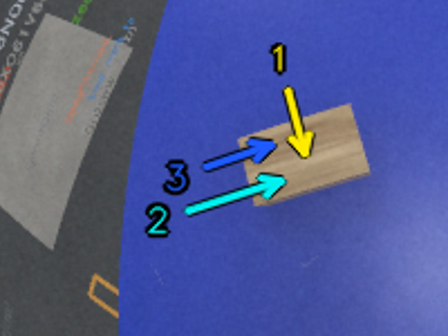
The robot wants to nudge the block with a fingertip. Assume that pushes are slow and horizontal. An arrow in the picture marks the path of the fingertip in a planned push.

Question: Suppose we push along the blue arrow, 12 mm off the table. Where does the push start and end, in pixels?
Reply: From (206, 167) to (270, 145)

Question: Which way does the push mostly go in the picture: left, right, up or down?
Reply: right

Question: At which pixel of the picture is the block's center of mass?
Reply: (305, 157)

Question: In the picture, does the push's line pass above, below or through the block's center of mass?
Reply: Above it

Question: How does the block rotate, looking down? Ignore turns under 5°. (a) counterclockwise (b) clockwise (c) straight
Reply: b
